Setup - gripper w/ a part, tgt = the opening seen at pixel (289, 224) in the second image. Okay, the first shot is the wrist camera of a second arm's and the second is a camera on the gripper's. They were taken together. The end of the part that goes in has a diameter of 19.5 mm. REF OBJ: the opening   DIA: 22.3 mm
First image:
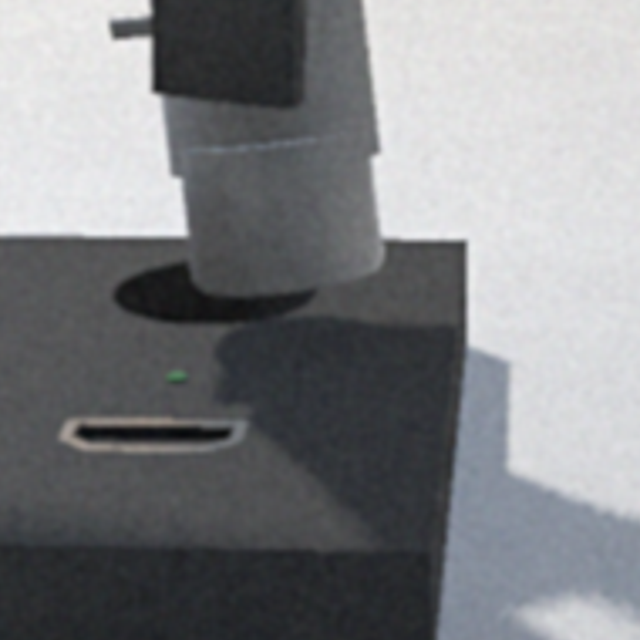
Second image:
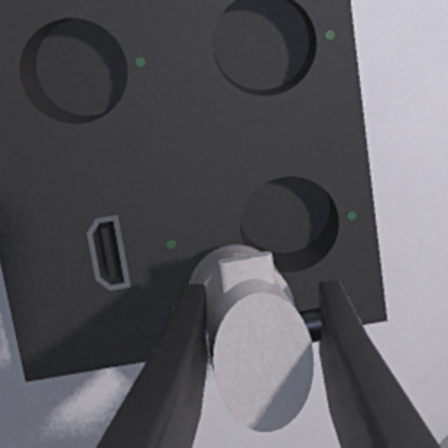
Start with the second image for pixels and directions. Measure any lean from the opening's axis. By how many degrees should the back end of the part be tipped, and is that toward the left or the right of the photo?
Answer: 7°, toward the left.
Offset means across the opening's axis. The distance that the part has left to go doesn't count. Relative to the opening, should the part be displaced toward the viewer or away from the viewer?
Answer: Toward the viewer
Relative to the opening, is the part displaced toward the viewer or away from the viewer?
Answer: Away from the viewer
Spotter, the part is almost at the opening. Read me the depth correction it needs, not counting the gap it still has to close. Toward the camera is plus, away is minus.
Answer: +9 mm
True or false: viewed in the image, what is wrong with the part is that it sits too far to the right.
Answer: False
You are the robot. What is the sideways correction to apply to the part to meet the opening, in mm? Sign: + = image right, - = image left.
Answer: +15 mm
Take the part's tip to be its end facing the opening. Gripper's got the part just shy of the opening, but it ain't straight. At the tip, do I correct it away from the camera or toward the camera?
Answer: Toward
